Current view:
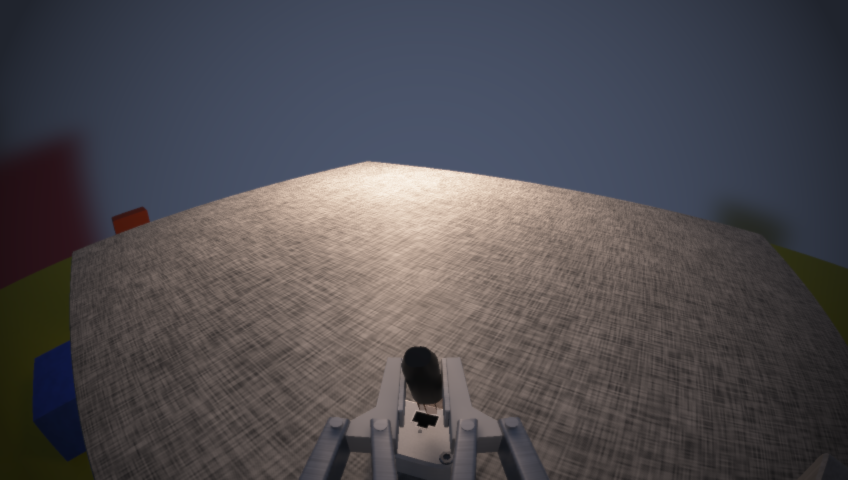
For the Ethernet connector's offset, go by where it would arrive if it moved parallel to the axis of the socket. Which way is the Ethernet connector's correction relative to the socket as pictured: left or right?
Left
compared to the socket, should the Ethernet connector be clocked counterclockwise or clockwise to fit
clockwise
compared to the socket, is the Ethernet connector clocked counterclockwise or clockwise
counterclockwise
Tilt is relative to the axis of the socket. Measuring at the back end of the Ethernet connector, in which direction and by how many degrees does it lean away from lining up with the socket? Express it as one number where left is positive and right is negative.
+6.8°
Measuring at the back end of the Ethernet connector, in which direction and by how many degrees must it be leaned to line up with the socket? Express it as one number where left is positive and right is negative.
-6.8°
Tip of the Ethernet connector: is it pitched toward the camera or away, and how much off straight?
Away, 18.0°
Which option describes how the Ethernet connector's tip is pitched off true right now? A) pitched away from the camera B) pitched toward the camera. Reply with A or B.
A
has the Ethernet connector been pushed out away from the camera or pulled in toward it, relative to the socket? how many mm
pushed out away from the camera, 2 mm
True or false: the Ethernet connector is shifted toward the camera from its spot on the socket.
False
